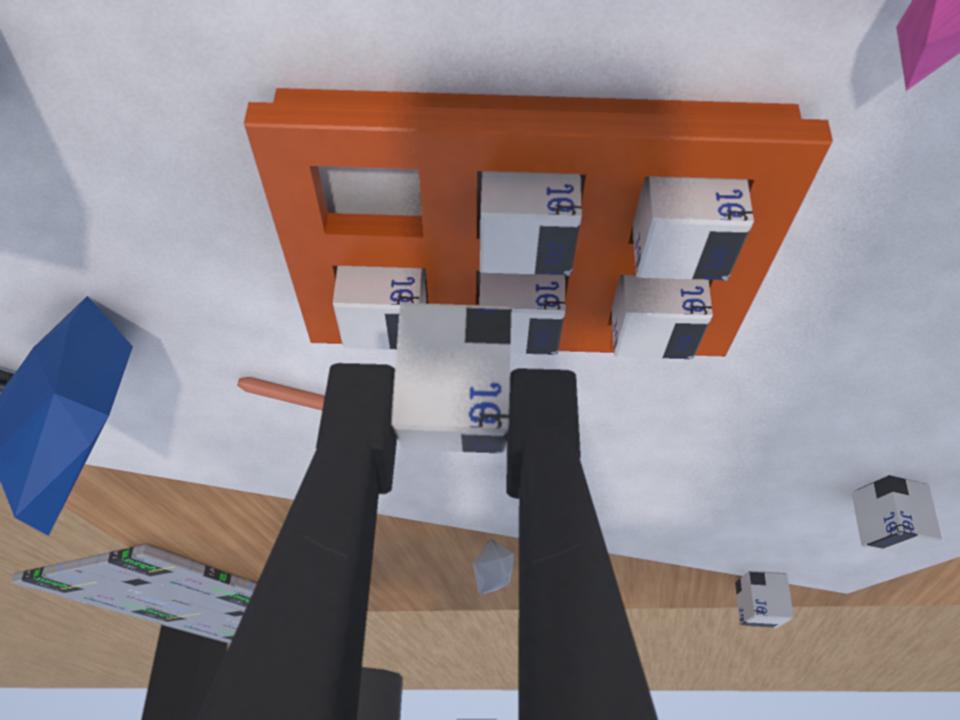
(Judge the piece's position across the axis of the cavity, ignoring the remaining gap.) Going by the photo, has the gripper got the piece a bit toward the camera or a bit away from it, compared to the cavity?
A bit toward the camera, 6.9 mm.

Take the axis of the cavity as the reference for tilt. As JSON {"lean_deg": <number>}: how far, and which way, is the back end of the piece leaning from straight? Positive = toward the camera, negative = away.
{"lean_deg": -13}

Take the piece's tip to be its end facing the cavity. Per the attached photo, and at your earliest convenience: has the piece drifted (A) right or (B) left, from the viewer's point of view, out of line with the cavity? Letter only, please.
A

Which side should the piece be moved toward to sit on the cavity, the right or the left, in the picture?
left

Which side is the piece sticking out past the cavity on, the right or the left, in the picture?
right
